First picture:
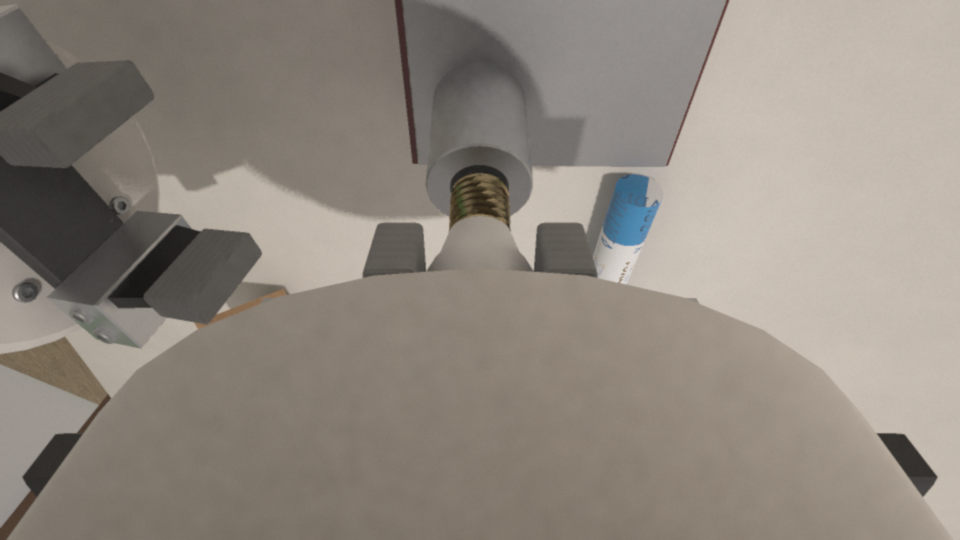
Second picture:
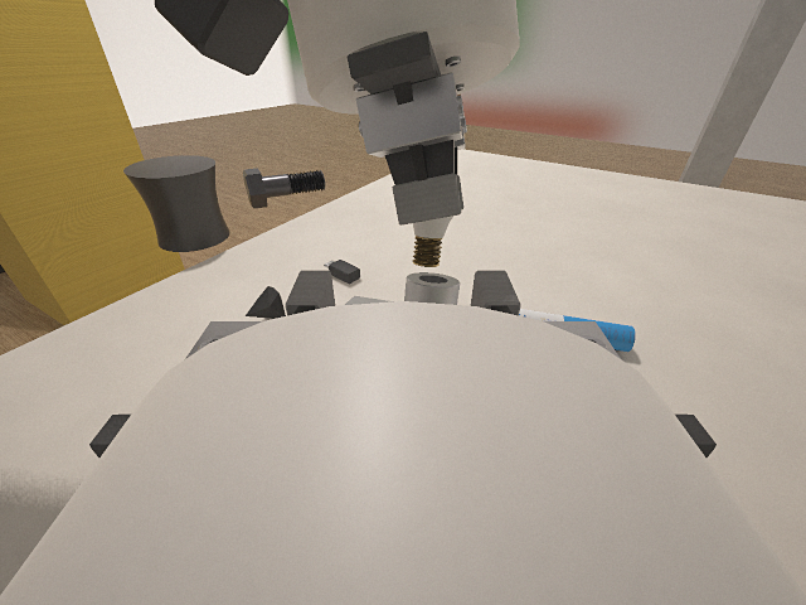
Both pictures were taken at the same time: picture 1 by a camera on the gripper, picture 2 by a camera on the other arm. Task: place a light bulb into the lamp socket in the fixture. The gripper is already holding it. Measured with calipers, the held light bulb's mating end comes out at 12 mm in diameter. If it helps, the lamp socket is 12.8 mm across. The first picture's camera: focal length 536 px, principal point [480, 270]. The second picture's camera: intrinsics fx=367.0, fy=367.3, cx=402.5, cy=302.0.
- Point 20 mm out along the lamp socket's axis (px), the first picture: [479, 259]
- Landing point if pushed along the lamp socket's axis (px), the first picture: [479, 174]
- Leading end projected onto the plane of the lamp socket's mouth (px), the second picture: [424, 277]
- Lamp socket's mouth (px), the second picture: [433, 279]
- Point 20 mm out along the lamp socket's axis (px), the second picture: [438, 232]
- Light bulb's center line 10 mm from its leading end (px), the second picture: [428, 240]
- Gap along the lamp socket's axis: 6.0 mm
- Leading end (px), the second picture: [425, 264]
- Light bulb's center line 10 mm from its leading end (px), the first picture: [479, 230]
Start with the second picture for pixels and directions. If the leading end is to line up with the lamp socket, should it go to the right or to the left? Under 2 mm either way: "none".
Right
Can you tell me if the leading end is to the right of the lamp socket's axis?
No
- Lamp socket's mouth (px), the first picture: [479, 187]
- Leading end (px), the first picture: [479, 194]
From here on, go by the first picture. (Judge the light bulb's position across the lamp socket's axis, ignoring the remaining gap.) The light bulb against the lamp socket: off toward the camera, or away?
toward the camera
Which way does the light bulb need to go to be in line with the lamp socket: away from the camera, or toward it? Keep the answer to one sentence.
It needs to go away from the camera.
